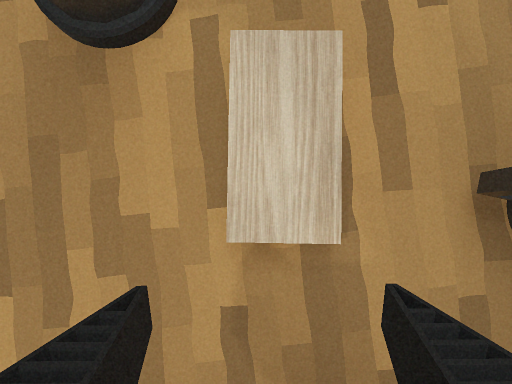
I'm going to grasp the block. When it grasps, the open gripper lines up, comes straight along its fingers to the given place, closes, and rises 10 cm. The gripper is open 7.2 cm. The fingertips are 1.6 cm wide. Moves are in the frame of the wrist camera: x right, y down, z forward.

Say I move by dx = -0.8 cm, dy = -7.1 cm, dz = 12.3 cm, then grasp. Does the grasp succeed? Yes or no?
No
